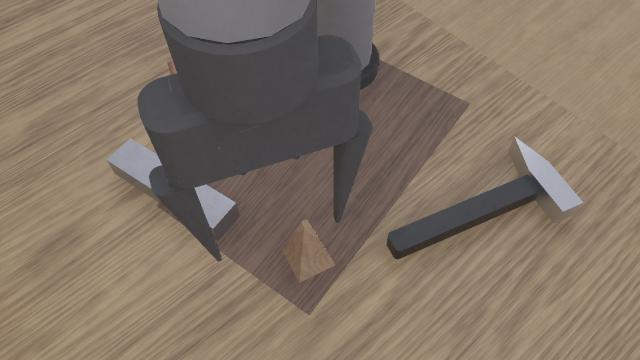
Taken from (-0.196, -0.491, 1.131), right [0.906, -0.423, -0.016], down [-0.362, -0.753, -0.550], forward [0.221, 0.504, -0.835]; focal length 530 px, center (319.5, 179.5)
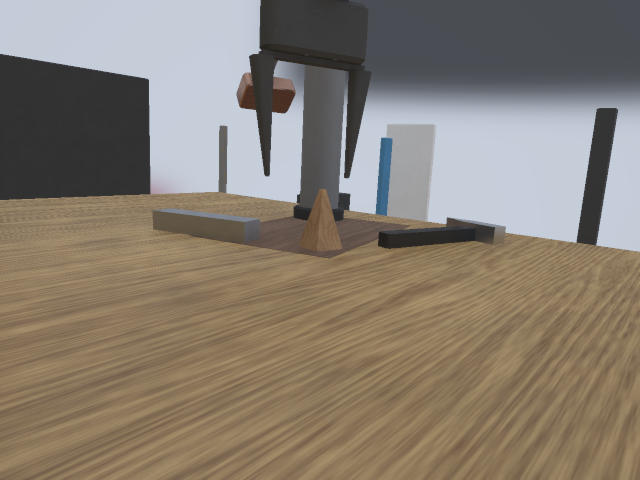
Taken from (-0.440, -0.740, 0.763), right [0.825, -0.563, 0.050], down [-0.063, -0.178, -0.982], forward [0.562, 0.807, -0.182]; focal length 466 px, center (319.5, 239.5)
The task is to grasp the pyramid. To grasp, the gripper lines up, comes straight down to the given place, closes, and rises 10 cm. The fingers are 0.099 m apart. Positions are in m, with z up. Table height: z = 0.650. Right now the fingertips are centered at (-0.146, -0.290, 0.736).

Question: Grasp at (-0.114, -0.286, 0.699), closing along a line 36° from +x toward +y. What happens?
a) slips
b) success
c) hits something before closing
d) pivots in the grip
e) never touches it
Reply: a
